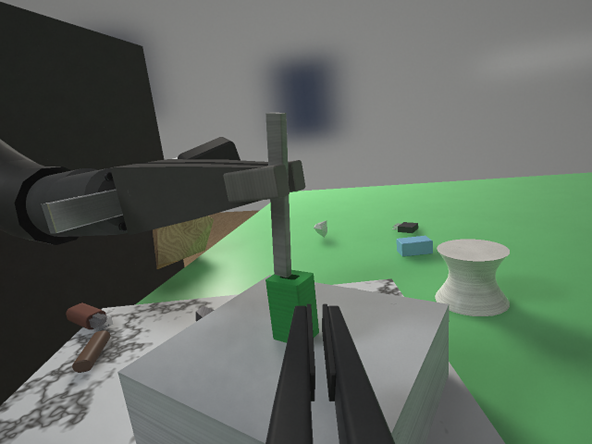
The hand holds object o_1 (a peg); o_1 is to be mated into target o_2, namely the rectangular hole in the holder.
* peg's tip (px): (282, 273)
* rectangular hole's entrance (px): (289, 276)
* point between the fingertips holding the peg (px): (291, 178)
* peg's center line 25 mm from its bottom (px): (280, 227)
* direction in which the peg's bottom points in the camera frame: [0.02, 0.93, 0.36]
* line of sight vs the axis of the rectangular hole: 67°
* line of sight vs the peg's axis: 61°
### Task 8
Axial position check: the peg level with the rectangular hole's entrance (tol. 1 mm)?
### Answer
yes
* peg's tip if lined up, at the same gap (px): (289, 275)
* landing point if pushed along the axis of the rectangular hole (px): (283, 275)
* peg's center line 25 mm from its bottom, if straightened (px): (277, 225)
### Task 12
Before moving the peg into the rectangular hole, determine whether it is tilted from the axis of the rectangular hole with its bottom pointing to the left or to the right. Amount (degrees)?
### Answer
4° left
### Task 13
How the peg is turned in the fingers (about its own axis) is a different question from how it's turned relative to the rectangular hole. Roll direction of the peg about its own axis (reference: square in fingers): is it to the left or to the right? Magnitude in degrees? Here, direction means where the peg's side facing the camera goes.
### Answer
Unclear from this view: probably between 21° left and 8° right. A closer look or another angle would help.
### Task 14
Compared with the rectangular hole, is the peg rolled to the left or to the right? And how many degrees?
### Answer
Hard to tell from this view: somewhere between 13° left and 16° right. A closer look or another angle would help.
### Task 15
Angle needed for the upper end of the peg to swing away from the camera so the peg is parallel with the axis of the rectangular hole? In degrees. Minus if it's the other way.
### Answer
7
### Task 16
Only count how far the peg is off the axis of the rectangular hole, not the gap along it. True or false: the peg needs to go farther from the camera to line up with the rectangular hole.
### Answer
False
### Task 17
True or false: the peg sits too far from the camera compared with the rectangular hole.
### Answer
True
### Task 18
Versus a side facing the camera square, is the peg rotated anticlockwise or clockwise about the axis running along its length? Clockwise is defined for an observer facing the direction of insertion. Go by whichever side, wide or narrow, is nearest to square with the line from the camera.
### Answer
clockwise
